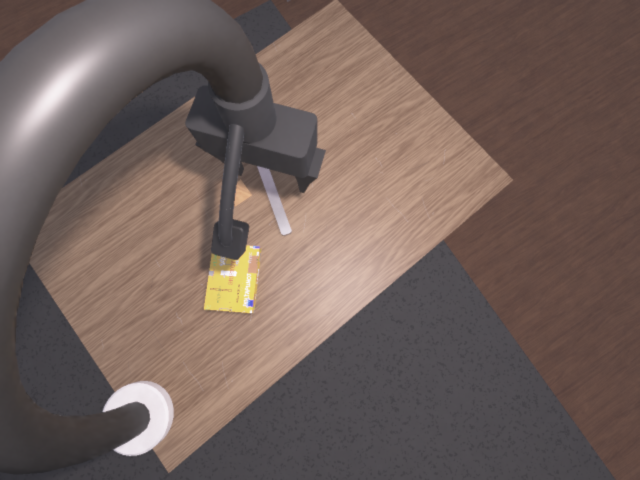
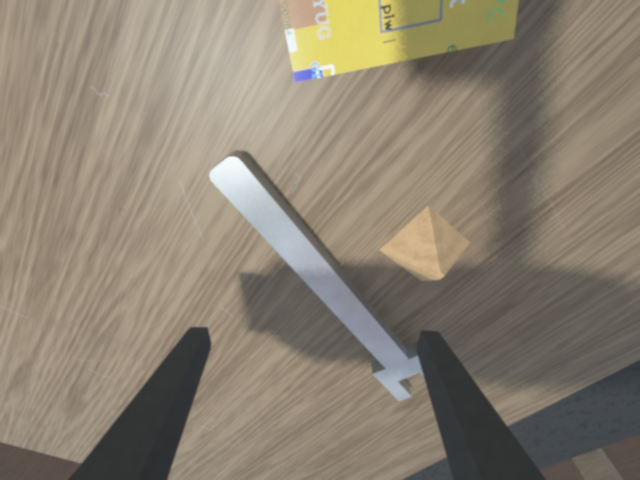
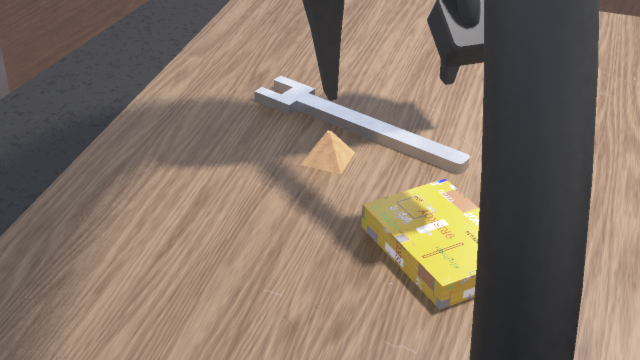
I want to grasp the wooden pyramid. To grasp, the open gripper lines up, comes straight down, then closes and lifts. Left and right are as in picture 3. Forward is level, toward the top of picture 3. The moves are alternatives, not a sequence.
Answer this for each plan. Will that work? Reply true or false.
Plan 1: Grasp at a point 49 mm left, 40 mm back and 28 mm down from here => false
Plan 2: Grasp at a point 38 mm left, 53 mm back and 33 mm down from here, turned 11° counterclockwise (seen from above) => false
